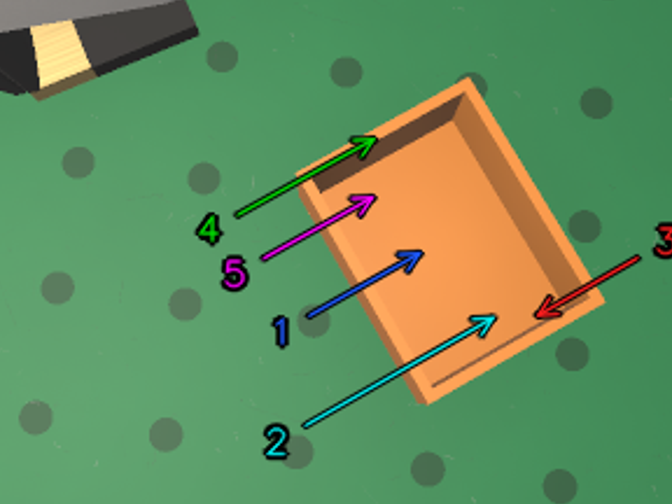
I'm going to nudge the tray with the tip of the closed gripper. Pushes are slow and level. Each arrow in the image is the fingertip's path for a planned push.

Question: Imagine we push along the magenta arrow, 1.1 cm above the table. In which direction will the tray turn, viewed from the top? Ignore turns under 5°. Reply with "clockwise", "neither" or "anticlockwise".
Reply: clockwise

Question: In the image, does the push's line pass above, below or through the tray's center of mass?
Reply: Above it

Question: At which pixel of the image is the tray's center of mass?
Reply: (441, 247)

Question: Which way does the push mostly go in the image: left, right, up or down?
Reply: right
